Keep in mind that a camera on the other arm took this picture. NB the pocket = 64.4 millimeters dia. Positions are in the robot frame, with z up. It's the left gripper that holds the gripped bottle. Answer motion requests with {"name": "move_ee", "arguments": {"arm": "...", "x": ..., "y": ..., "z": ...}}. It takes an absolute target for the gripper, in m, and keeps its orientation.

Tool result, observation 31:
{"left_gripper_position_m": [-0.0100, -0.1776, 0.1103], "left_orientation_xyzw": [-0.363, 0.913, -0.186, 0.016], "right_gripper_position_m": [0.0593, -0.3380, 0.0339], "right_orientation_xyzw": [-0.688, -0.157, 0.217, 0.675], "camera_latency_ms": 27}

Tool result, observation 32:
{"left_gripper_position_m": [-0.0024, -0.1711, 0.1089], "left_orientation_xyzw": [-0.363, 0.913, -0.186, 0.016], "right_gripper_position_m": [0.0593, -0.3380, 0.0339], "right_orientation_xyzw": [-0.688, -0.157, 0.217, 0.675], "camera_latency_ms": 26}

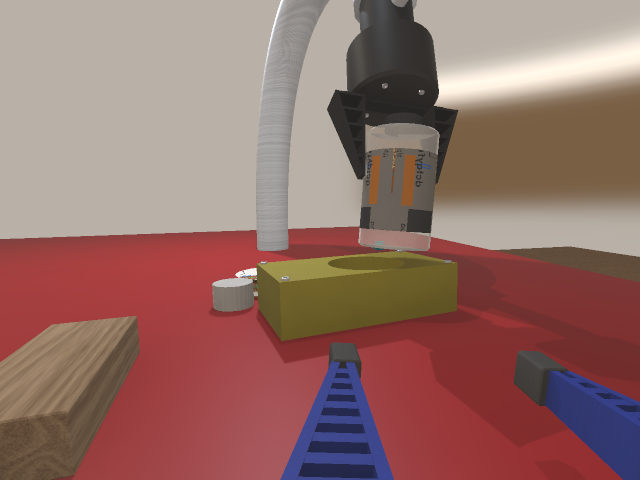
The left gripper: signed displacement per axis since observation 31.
[0.0076, 0.0065, -0.0014]
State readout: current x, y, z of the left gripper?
[-0.0024, -0.1711, 0.1089]
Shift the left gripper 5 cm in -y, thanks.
{"name": "move_ee", "arguments": {"arm": "left", "x": -0.0024, "y": -0.2211, "z": 0.1089}}
